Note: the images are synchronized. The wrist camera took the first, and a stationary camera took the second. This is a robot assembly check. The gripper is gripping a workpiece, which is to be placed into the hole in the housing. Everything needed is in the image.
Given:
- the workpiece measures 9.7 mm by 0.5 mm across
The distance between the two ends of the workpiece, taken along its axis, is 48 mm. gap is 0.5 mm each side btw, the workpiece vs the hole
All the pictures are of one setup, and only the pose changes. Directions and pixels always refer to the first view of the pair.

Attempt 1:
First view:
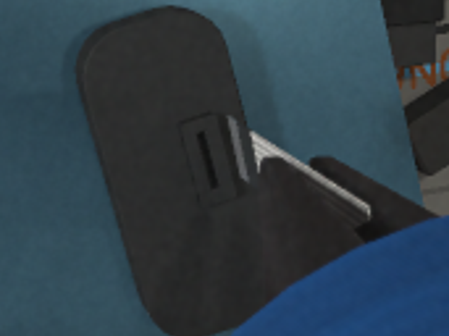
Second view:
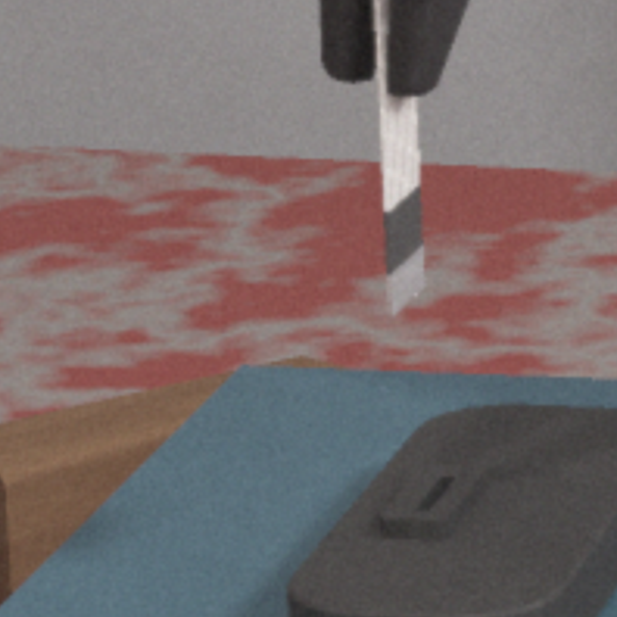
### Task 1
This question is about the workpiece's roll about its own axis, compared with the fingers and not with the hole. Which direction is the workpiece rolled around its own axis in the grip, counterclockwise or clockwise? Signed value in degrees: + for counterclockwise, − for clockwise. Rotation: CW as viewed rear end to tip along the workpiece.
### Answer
14

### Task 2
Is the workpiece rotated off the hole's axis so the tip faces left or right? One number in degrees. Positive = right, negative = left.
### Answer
0

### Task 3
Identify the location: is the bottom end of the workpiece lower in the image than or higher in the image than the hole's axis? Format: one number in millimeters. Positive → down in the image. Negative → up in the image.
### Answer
-8.1

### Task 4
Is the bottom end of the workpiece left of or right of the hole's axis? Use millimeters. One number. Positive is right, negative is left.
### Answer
-3.0

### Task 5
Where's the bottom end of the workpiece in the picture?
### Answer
(235, 146)

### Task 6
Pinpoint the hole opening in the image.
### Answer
(208, 161)

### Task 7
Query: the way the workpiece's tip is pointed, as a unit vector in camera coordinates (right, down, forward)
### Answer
[-0.12, -0.21, 0.97]

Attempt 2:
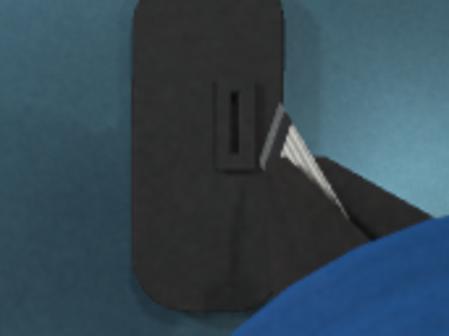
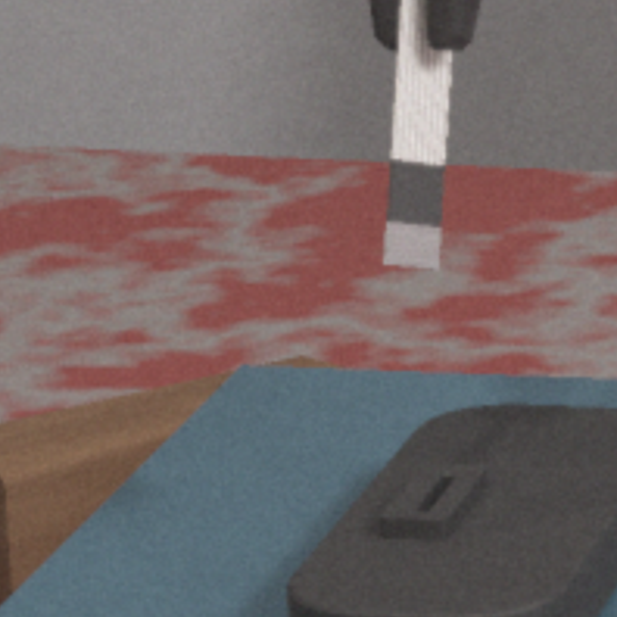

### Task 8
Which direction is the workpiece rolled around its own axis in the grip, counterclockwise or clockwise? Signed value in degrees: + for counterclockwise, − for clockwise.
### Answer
-14

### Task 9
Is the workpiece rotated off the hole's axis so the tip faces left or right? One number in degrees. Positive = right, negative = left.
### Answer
1

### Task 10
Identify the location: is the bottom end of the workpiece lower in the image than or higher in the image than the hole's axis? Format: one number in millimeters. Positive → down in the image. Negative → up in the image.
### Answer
1.7

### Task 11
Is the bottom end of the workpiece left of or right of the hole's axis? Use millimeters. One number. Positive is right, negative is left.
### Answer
1.8

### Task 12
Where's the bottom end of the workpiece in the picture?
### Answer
(270, 133)

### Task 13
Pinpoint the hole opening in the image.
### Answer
(235, 123)

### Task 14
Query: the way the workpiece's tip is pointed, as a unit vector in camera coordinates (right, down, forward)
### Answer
[0.06, -0.31, 0.95]

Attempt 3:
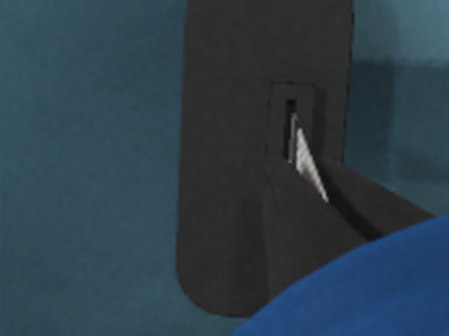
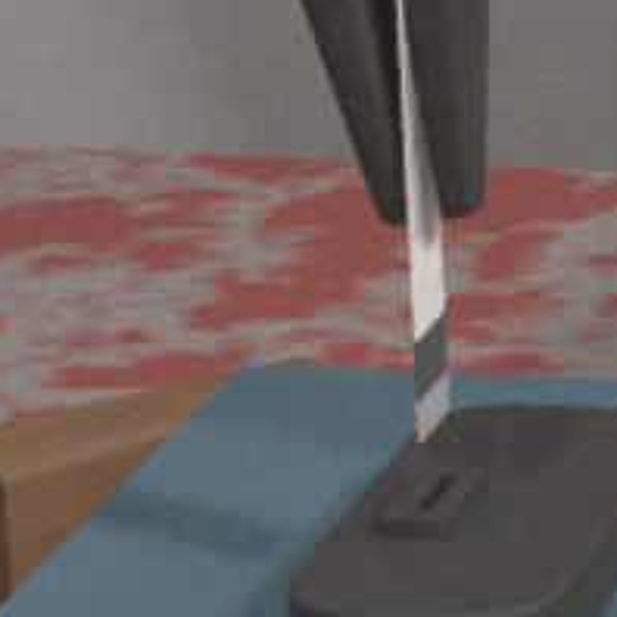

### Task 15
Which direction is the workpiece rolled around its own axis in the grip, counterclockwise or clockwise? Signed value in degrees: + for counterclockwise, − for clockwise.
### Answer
0

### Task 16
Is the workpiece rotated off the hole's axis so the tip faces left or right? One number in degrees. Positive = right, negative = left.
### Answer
0

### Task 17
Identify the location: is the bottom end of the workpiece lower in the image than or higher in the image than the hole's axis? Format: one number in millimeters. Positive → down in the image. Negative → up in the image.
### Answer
0.0

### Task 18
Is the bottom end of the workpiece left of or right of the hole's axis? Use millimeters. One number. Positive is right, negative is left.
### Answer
-0.2

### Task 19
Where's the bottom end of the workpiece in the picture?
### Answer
(292, 144)

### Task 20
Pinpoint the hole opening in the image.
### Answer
(290, 133)

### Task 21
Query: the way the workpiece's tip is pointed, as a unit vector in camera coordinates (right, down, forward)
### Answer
[0.17, -0.23, 0.96]

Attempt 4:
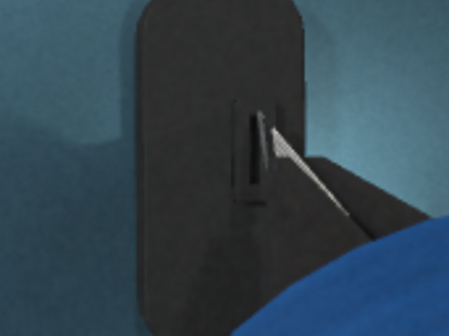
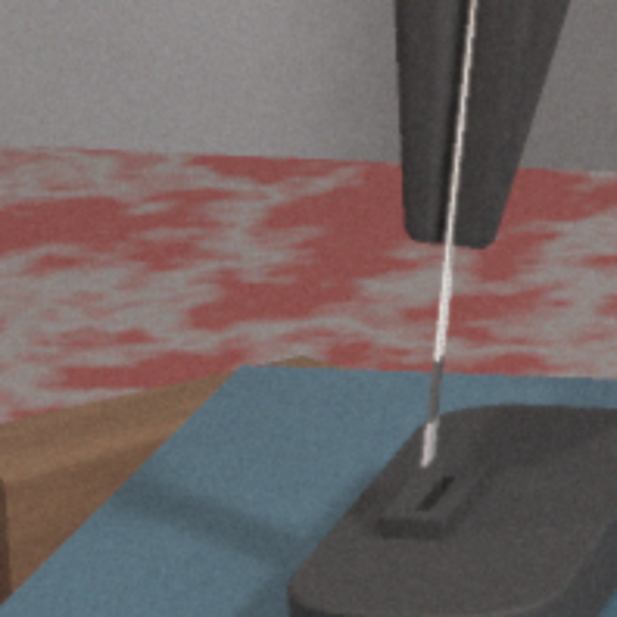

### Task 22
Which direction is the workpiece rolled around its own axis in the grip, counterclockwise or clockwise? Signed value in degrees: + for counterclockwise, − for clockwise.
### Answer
11

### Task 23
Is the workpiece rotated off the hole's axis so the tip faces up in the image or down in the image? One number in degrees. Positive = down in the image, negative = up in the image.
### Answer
-15

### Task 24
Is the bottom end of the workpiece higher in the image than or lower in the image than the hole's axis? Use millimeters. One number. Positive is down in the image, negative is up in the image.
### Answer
-1.5

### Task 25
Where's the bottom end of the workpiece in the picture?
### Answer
(262, 141)

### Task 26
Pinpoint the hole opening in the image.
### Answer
(255, 150)

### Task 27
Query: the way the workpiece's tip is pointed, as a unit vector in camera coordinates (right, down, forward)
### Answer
[0.02, -0.25, 0.97]

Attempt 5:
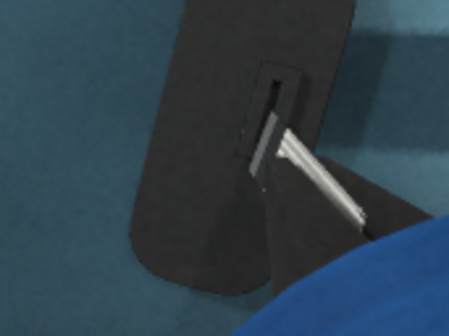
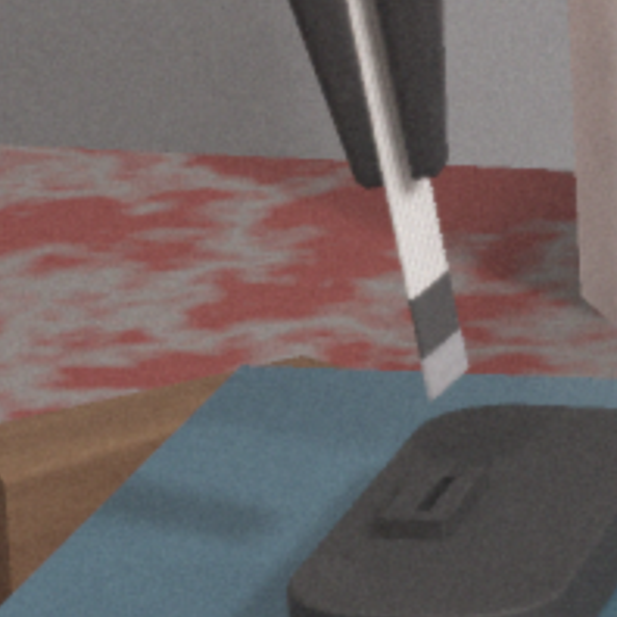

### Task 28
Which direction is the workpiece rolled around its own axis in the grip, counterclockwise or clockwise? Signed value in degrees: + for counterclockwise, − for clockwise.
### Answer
-18

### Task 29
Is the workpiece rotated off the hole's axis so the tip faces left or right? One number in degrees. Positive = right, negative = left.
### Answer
-9

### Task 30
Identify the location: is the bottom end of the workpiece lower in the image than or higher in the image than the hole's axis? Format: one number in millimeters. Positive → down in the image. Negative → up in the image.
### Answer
2.4

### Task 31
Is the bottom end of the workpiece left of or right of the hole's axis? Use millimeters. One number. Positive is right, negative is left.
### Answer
-1.6

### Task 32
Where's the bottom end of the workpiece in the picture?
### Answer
(261, 141)

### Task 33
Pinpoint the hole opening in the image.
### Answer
(269, 113)

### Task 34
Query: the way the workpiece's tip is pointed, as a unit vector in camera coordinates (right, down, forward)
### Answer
[0.02, -0.25, 0.97]

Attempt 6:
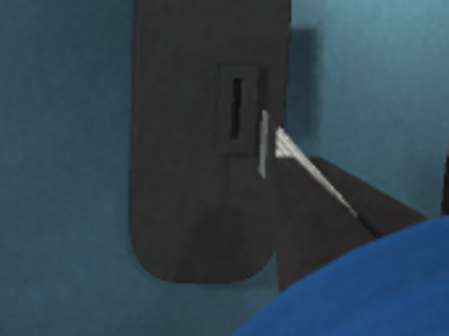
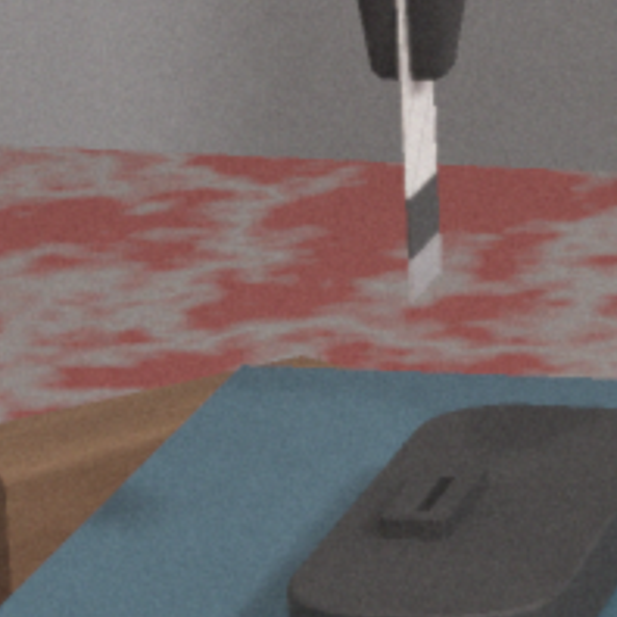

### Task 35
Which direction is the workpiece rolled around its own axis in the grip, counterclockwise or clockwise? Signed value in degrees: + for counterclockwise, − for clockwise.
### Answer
0

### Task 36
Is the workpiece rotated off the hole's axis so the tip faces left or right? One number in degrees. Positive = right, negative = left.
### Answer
0

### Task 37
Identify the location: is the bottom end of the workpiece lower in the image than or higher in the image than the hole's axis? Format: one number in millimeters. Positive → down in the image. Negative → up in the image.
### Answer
0.0

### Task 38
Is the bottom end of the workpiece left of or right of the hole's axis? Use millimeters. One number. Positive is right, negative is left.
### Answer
0.0

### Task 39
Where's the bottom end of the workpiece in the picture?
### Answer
(262, 141)

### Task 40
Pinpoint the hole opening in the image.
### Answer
(237, 109)

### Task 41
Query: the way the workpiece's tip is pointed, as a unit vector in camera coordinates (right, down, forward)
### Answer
[0.02, -0.25, 0.97]
